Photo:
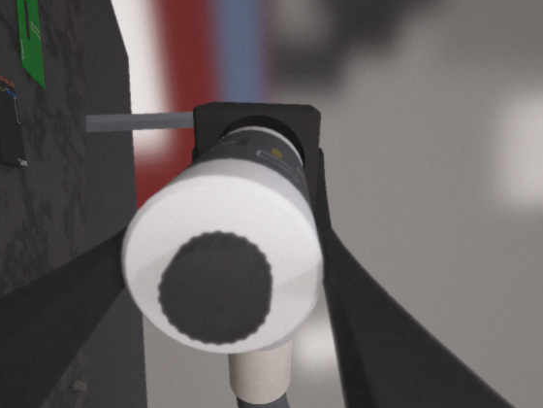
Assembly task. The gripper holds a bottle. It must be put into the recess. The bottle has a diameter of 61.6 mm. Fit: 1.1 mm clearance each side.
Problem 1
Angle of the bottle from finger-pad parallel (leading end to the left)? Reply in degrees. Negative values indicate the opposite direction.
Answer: -0.4

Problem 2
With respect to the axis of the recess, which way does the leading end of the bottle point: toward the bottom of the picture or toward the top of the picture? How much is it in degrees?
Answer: 0.0°

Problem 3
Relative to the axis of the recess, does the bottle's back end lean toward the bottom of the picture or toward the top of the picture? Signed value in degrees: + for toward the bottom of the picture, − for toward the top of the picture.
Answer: 0.0

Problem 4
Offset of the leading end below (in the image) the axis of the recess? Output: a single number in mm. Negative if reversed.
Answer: 3.5

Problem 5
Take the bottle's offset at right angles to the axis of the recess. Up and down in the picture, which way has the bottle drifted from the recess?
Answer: Down
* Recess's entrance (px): (259, 163)
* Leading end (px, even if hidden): (255, 176)
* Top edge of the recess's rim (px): (257, 115)
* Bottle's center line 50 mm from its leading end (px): (247, 199)
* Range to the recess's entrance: 24.9 cm
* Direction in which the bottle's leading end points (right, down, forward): [0.00, -0.38, 0.92]
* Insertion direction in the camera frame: [-0.01, -0.38, 0.92]
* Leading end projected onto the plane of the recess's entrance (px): (257, 168)
